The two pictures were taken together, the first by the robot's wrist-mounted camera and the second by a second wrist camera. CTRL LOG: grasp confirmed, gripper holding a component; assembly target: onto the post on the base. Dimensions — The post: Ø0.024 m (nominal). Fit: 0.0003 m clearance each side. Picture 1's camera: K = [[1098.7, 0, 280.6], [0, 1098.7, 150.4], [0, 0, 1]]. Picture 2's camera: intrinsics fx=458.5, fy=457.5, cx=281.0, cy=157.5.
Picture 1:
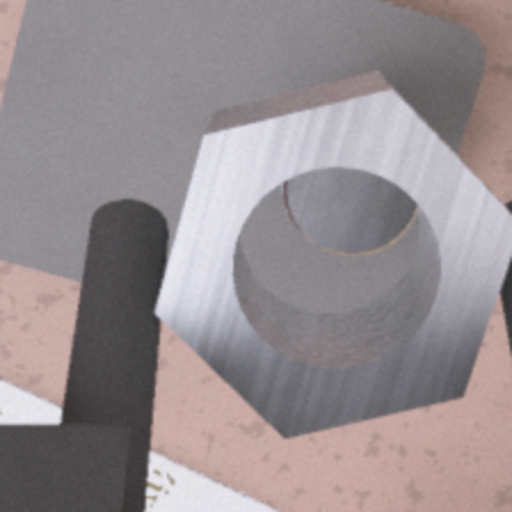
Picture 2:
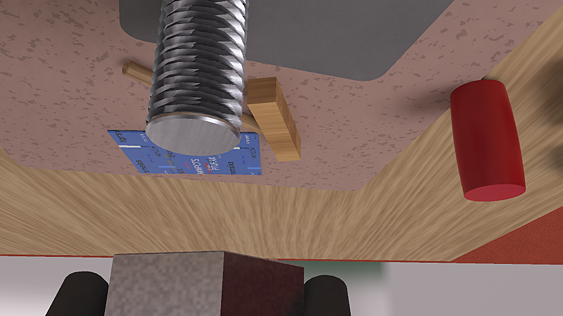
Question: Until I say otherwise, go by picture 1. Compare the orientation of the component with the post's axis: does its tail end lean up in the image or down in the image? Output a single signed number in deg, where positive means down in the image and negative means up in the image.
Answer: 0
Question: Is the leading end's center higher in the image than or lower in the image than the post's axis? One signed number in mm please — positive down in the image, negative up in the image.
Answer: -1.5
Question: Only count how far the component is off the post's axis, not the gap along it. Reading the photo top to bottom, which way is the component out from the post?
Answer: Toward the top
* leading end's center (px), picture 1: (329, 226)
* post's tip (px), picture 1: (353, 189)
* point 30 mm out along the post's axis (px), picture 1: (367, 235)
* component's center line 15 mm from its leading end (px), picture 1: (334, 257)
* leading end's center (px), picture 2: (206, 268)
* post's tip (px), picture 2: (193, 138)
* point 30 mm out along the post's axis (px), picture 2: (181, 262)
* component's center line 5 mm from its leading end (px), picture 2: (204, 291)
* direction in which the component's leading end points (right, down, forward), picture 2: [0.01, -0.92, 0.38]
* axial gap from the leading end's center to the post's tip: 31.0 mm
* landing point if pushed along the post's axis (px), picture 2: (215, 141)
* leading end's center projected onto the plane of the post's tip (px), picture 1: (321, 180)
